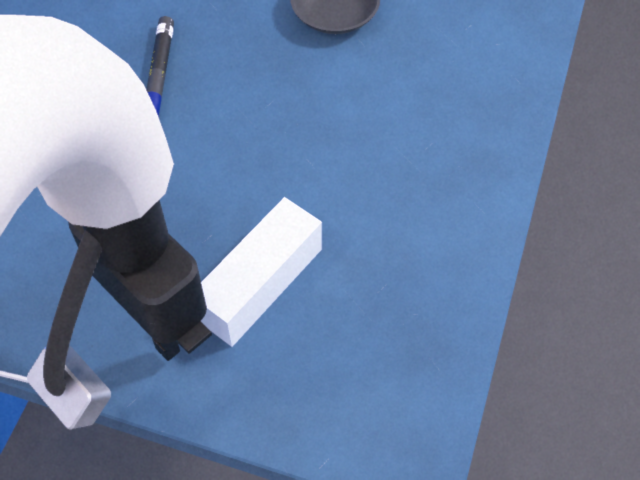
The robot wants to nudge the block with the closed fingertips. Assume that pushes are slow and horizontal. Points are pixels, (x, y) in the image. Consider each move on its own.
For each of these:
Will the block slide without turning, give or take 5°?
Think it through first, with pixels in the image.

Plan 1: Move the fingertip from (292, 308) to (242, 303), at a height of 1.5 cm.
Center of mass: (258, 270)
Looking along the push, its line passes 2.8 cm left of the center of mass.
Pushing on the left turns it clockwise.
Answer: No.

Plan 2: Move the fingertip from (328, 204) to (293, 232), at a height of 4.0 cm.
Center of mass: (258, 270)
The line of the push goes through the center of mass.
That leaves almost no lever to turn it.
Answer: Yes.

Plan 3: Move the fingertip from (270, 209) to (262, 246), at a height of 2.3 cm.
Center of mass: (258, 270)
Looking along the push, its line passes 0.1 cm right of the center of mass.
The fingertip meets that side 60° from head-on, so it slides along it, and the force ends up left of the center of mass.
That turns it clockwise.
Answer: No.

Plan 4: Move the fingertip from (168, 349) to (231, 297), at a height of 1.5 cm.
Center of mass: (258, 270)
The line of the push goes through the center of mass.
That leaves almost no lever to turn it.
Answer: Yes.
